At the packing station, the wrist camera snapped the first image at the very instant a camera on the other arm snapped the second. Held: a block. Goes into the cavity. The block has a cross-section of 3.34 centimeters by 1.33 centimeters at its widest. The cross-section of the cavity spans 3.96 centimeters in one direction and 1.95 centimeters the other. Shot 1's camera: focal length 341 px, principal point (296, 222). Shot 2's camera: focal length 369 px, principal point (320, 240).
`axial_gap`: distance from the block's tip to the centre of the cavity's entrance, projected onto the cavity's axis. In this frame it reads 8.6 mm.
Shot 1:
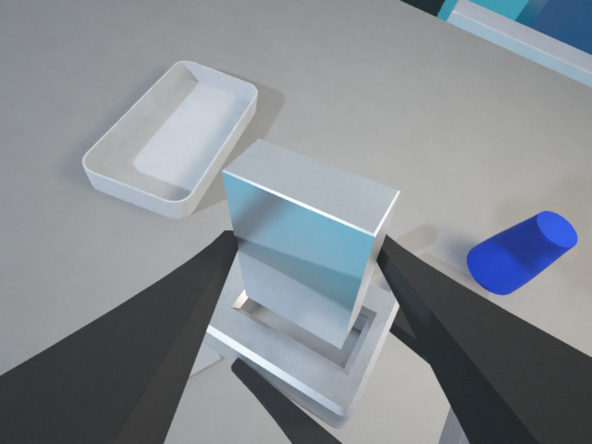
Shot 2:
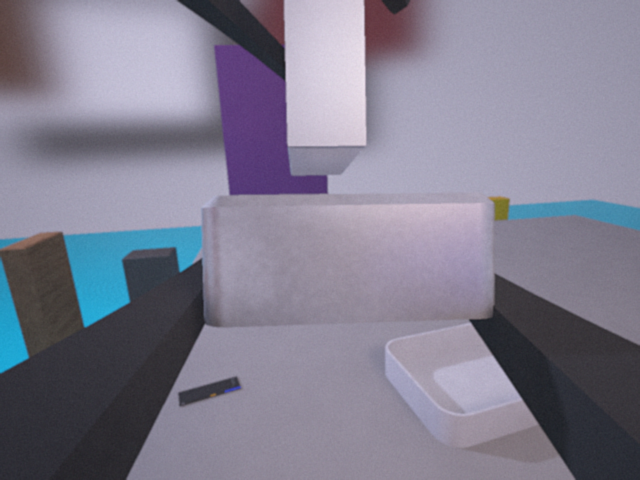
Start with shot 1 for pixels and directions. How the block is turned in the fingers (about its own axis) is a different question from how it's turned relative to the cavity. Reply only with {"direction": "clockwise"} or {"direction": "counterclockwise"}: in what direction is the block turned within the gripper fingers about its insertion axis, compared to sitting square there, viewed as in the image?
{"direction": "clockwise"}

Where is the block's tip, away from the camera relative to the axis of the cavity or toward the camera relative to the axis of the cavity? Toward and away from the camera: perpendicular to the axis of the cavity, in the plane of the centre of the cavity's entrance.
toward

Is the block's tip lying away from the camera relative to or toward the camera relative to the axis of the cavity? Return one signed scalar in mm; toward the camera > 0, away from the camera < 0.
+2

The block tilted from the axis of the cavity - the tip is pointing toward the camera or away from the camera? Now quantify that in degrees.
0°
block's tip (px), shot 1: (301, 304)
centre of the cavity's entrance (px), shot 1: (303, 310)
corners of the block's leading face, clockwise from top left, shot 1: (269, 266), (359, 312), (340, 349), (246, 296)
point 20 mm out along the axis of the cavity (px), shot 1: (306, 278)
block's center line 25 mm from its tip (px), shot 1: (304, 258)
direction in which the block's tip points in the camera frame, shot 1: [-0.01, 0.66, 0.75]
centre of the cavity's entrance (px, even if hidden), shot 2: (333, 204)
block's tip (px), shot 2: (320, 164)
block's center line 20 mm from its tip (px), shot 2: (318, 69)
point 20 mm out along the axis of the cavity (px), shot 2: (331, 111)
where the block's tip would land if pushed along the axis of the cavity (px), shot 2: (321, 204)
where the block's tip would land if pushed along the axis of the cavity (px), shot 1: (301, 316)

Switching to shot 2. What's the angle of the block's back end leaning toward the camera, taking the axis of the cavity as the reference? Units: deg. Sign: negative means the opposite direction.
0

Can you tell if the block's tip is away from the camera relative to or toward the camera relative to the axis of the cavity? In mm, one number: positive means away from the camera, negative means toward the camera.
-1

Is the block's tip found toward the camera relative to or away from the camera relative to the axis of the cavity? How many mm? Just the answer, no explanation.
toward, 1 mm
